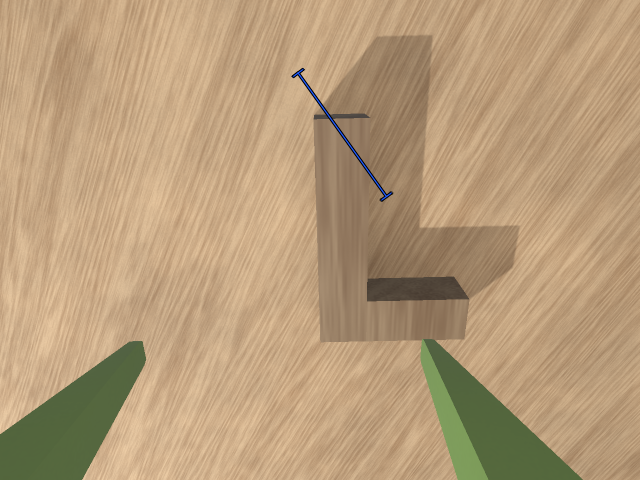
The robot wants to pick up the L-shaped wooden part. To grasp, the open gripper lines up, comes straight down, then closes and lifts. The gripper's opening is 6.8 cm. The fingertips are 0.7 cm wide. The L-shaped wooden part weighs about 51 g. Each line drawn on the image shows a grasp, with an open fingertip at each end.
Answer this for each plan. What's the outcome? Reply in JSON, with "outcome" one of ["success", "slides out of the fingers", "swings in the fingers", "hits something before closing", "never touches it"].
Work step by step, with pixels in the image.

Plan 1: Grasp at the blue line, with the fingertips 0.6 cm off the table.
Open fingertips: [298, 73] and [386, 196]
Way in: clear.
The fingers overlap it by 1.8 cm from their tips.
They meet a corner or a slope.
That's too steep for friction to hold.
Answer: {"outcome": "slides out of the fingers"}
